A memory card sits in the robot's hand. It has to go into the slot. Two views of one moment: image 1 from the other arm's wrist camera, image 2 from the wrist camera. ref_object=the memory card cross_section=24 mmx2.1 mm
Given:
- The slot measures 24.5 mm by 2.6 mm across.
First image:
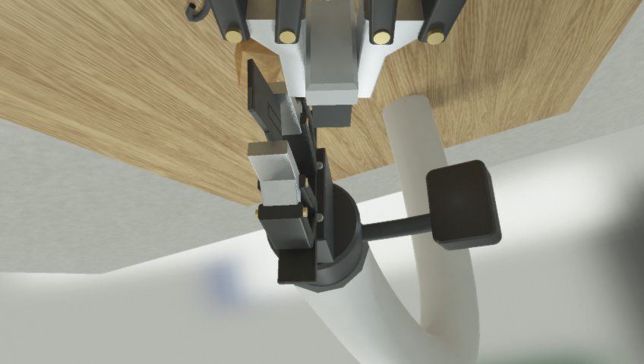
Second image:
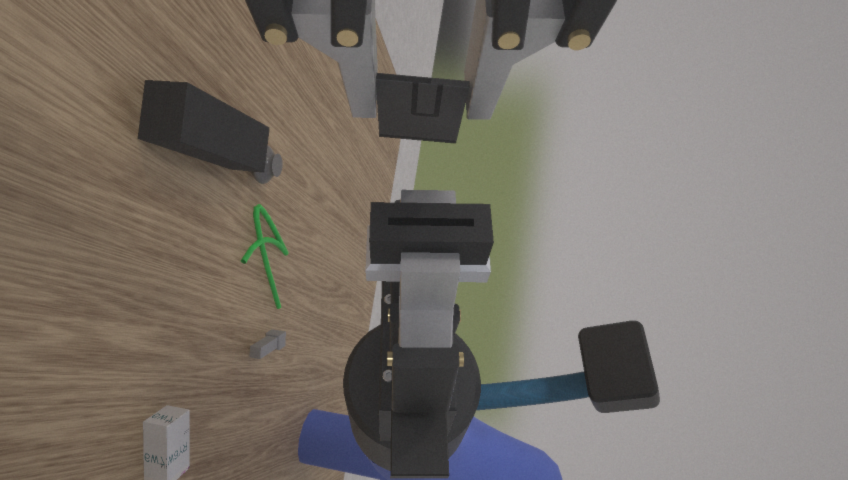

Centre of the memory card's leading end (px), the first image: (249, 82)
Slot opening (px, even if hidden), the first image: (331, 87)
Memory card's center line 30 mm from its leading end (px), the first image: (277, 124)
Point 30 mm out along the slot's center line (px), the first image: (331, 131)
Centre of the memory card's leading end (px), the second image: (417, 137)
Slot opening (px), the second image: (431, 221)
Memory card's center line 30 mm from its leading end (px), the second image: (422, 84)
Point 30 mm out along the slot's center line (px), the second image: (439, 154)
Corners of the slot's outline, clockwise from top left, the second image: (388, 217), (473, 218), (474, 226), (388, 225)
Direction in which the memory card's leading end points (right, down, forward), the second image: [-0.02, 0.27, 0.96]
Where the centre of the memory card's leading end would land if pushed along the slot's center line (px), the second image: (417, 138)
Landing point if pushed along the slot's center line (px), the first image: (249, 82)
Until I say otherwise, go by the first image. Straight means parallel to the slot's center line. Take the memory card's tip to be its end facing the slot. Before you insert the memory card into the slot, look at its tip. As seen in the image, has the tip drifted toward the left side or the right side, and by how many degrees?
The left side, 14 degrees
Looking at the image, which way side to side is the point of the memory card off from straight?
Left
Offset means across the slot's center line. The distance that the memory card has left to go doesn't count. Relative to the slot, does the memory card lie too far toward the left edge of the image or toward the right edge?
It lies too far toward the left edge.
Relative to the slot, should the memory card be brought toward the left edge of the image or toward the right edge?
It should be brought toward the right edge.
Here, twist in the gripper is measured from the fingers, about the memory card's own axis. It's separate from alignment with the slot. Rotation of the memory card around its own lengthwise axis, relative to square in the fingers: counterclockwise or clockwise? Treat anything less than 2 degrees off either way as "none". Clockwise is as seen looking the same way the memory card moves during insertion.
Clockwise
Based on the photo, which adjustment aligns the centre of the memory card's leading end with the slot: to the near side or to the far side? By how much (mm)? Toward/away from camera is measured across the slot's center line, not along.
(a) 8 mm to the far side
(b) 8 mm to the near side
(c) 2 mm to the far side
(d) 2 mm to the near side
b
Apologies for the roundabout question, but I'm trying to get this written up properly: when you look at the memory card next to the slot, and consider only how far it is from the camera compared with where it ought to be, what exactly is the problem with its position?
It's too far from the camera
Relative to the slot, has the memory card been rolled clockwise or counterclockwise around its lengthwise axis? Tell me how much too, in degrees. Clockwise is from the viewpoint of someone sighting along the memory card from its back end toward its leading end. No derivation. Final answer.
Clockwise, 5 degrees
